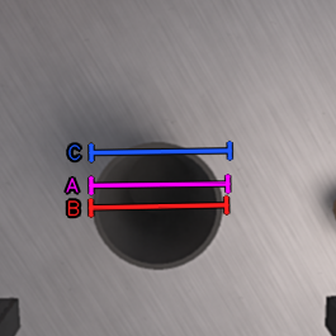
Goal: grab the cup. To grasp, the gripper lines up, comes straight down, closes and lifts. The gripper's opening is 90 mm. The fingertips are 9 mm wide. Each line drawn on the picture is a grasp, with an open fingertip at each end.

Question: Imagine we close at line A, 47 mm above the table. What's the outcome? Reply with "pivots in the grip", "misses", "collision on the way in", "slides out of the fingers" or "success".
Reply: success
